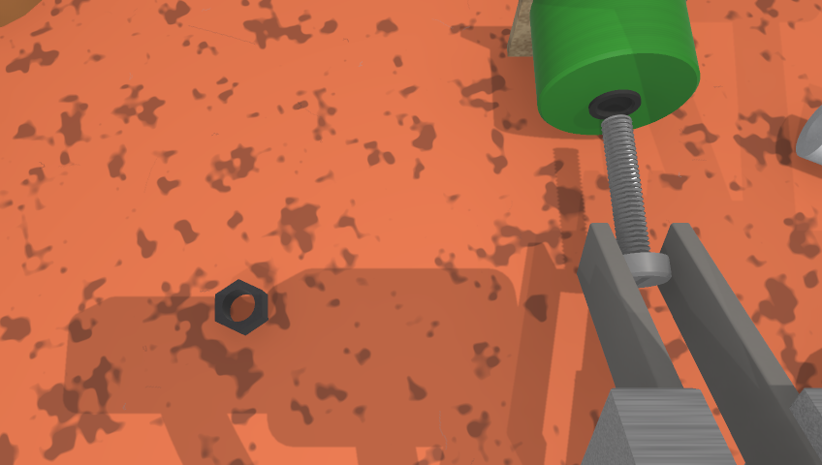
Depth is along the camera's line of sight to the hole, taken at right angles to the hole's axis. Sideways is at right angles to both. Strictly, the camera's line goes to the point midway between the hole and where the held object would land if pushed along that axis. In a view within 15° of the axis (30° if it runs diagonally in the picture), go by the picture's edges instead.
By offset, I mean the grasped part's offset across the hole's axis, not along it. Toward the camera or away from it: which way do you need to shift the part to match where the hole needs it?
Away

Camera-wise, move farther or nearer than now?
Farther
